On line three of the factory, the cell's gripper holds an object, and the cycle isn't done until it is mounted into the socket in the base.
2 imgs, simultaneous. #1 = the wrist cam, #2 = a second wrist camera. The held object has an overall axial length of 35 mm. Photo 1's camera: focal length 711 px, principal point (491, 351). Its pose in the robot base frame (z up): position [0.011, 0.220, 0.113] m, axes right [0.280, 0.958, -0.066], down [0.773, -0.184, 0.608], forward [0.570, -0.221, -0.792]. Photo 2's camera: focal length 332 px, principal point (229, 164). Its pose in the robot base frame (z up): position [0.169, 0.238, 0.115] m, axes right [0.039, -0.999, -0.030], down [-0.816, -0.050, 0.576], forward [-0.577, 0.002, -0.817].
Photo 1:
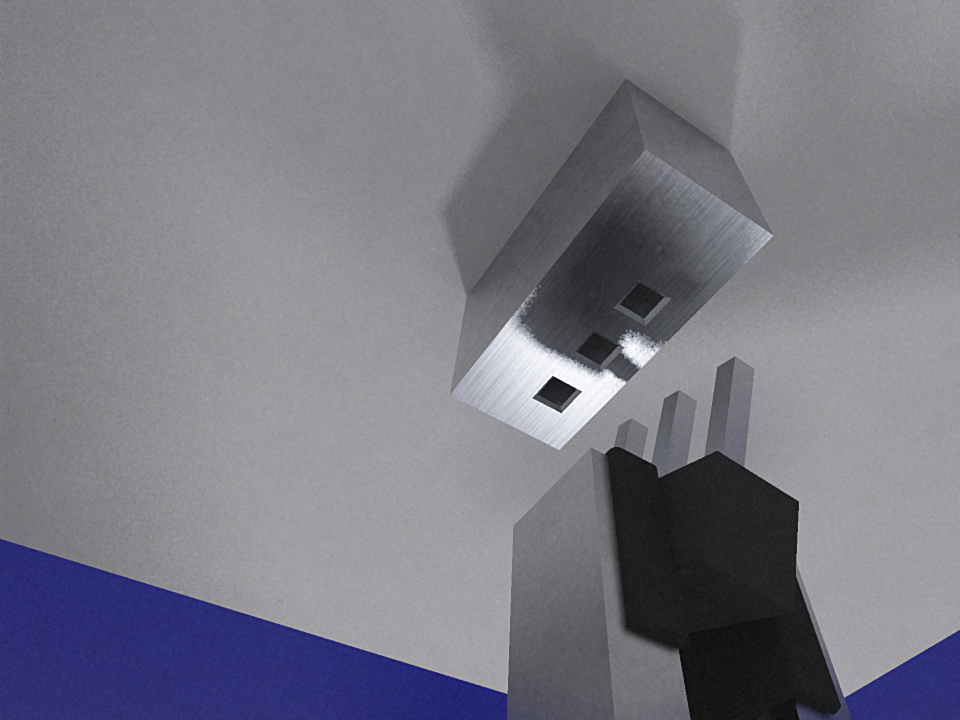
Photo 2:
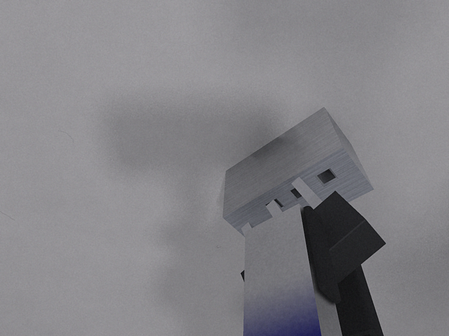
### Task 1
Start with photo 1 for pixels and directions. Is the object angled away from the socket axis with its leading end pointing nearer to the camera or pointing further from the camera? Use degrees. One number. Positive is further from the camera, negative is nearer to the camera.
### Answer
-10
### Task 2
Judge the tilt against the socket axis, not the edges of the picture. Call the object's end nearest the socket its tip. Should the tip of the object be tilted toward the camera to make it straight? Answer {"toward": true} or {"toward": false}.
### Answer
{"toward": false}
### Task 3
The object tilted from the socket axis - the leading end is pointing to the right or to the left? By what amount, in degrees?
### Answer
Right, 17°
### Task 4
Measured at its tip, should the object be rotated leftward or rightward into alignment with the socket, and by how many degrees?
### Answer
Leftward, 17°
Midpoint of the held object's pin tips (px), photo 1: (680, 399)
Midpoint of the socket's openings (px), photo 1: (597, 351)
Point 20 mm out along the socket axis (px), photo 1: (604, 432)
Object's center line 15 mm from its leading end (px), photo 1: (665, 481)
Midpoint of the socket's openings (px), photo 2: (299, 192)
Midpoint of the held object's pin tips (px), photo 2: (272, 205)
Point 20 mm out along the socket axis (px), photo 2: (307, 230)
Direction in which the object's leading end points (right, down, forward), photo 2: [-0.27, -0.44, 0.86]
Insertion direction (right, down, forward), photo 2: [0.03, -0.58, 0.82]
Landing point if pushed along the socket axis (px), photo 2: (270, 184)
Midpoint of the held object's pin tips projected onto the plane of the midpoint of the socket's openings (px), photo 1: (670, 353)
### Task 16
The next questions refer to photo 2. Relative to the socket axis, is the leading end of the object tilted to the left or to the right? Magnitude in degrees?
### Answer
Left, 19°
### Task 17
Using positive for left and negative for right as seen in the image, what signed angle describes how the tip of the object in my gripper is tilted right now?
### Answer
19°
